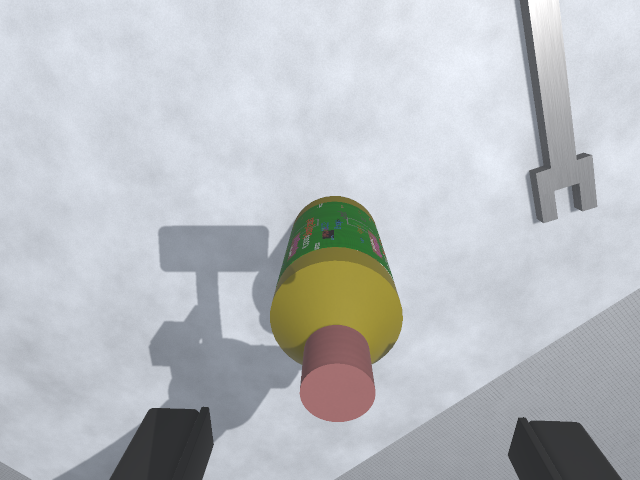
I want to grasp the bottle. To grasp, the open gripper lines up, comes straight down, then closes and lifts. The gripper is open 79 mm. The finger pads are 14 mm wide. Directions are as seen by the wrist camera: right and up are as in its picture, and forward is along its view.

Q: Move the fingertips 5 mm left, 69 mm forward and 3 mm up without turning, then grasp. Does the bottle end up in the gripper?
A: Yes
